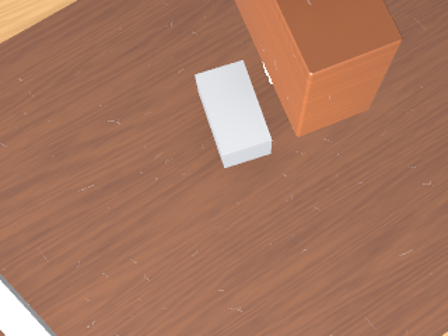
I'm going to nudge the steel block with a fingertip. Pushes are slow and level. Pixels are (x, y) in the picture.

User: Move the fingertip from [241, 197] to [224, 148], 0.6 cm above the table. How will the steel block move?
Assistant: It slides, and turns clockwise by about 10° (seen from above).
